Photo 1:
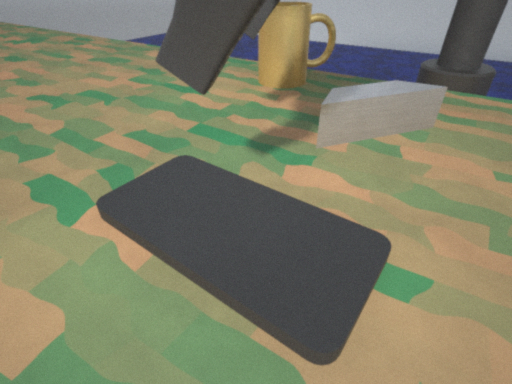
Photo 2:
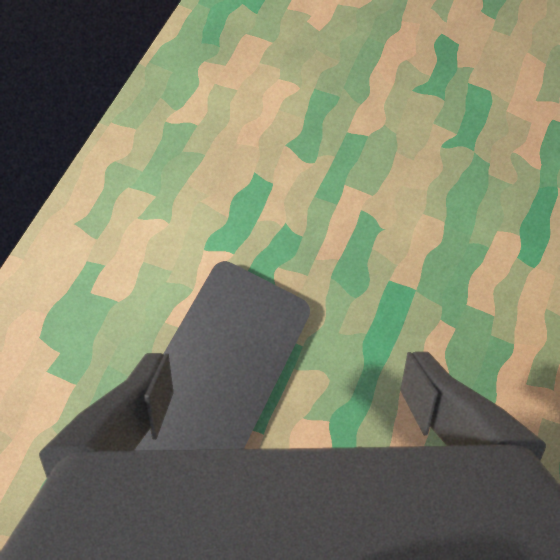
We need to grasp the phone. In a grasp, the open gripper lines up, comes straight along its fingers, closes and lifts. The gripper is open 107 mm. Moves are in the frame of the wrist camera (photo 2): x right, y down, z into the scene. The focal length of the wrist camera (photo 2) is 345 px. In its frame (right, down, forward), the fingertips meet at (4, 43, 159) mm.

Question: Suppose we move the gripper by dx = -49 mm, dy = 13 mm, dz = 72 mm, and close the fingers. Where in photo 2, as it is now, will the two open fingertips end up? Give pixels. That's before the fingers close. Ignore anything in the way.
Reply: (131, 363) and (292, 362)

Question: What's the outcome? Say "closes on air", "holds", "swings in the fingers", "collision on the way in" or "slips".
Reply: closes on air

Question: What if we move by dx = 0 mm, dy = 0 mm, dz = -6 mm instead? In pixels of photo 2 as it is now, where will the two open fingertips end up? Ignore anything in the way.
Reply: (167, 376) and (408, 374)

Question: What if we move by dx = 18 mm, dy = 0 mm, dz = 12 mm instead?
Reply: (216, 366) and (431, 364)

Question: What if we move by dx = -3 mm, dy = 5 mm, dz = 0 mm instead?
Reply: (163, 383) and (395, 381)

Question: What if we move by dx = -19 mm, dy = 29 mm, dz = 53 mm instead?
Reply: (168, 396) and (342, 395)

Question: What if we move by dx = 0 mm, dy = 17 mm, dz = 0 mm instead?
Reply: (171, 410) and (403, 407)

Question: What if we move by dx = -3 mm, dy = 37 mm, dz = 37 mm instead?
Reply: (186, 421) and (375, 418)

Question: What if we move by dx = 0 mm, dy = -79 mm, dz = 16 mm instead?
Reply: (181, 207) and (392, 209)

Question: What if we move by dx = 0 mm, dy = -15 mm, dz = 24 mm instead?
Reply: (186, 332) and (387, 331)
